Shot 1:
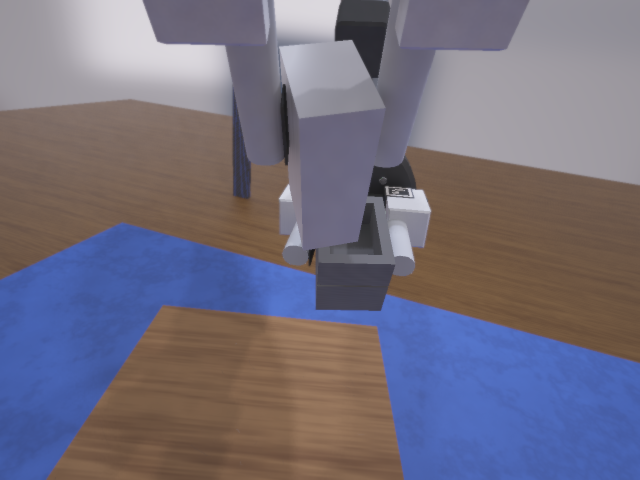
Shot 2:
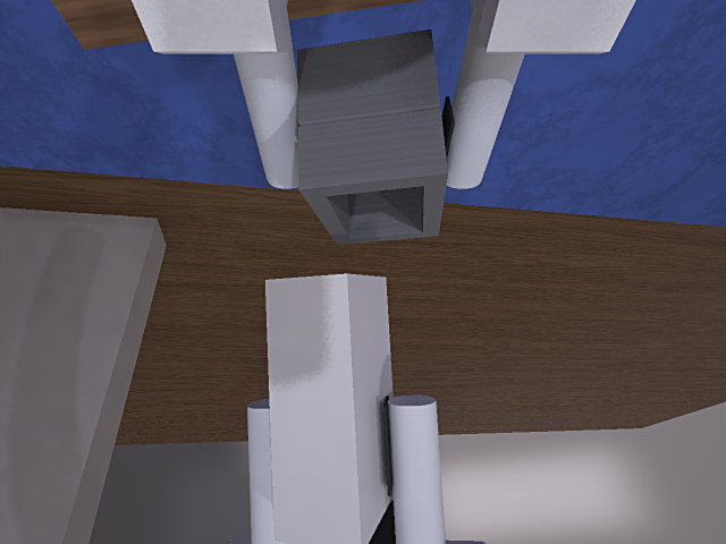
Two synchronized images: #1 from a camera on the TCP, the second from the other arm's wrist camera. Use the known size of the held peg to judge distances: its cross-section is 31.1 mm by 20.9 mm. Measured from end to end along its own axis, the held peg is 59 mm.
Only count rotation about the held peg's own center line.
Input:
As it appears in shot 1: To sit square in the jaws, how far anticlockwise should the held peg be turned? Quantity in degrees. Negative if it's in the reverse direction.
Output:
-12
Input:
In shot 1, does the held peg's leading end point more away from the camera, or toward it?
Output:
away
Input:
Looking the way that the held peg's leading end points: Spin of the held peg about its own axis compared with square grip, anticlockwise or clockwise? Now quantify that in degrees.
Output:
anticlockwise, 12°
